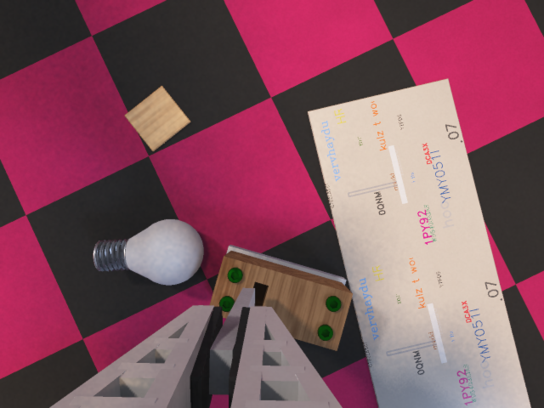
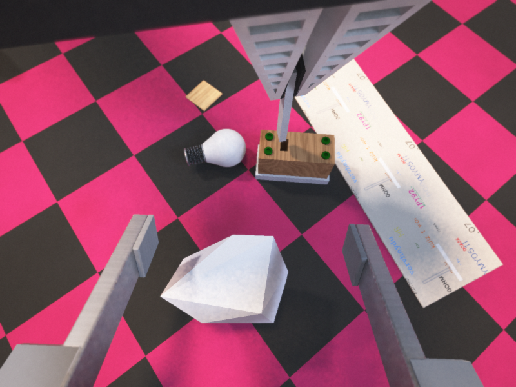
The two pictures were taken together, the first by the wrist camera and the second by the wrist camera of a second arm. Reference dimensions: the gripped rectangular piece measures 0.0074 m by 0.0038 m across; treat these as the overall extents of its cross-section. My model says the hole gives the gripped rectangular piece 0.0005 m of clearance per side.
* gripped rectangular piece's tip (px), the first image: (248, 300)
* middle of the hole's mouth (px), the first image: (258, 295)
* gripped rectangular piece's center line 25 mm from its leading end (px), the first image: (239, 322)
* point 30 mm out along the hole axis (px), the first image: (253, 320)
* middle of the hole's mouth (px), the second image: (284, 144)
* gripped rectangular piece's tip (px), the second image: (281, 135)
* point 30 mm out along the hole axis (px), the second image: (289, 115)
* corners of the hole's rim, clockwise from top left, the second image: (280, 138), (288, 139), (288, 151), (279, 150)
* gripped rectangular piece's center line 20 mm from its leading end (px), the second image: (283, 115)
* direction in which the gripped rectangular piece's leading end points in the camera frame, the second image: [0.00, 0.36, 0.93]
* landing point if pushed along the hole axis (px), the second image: (279, 144)
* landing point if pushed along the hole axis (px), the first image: (250, 293)
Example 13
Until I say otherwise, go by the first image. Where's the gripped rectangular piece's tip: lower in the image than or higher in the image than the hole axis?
higher
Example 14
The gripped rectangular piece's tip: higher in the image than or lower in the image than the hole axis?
higher
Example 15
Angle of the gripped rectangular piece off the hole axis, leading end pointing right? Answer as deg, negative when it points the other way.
+1
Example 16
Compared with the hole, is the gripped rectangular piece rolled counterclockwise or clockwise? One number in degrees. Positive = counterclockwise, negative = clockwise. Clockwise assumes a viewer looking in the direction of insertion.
+15
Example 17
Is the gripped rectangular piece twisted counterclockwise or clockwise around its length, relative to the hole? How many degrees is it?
15° counterclockwise
